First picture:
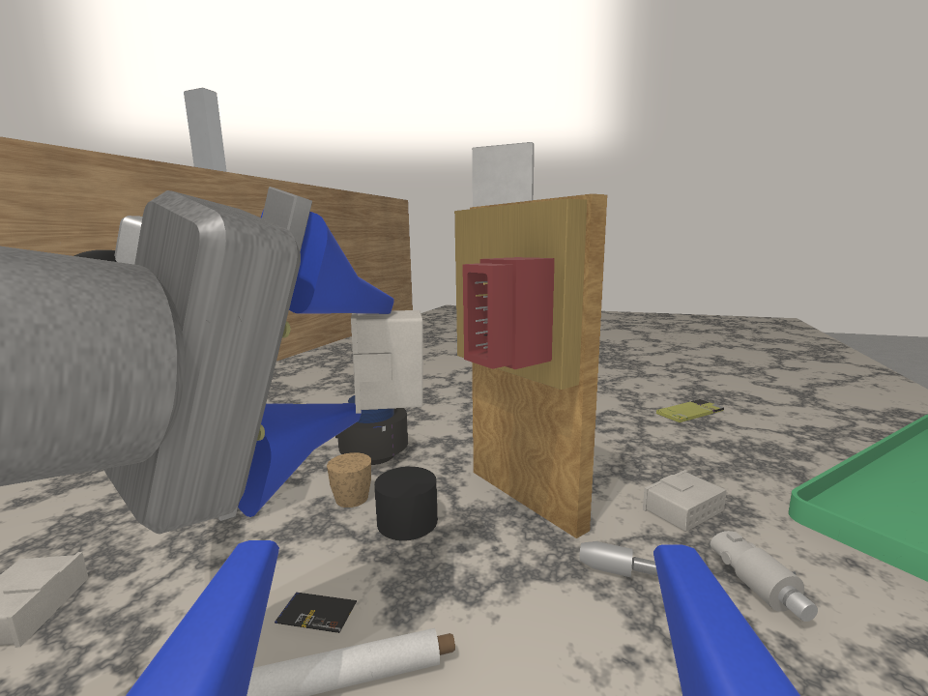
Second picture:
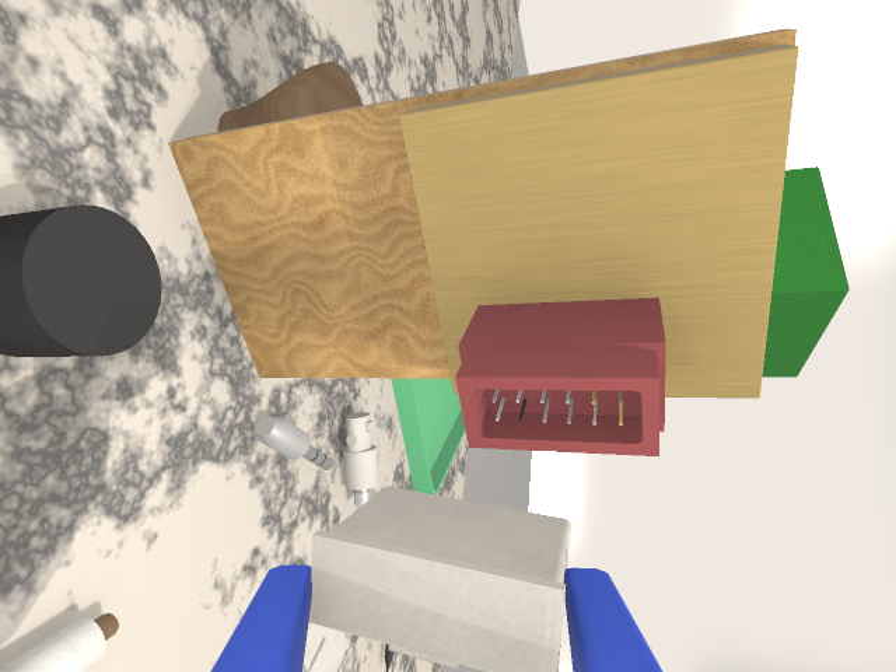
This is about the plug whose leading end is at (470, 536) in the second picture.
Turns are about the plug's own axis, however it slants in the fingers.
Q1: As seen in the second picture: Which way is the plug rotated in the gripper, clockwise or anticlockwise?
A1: Clockwise

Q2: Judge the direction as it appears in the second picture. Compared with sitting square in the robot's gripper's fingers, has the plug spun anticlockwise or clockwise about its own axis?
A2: Clockwise

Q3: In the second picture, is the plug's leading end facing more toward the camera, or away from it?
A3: Away

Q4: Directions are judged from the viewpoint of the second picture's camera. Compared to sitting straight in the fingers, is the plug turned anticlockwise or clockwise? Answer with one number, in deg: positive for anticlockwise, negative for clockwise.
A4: -4

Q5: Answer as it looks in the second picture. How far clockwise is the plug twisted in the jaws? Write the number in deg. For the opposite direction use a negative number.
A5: 4
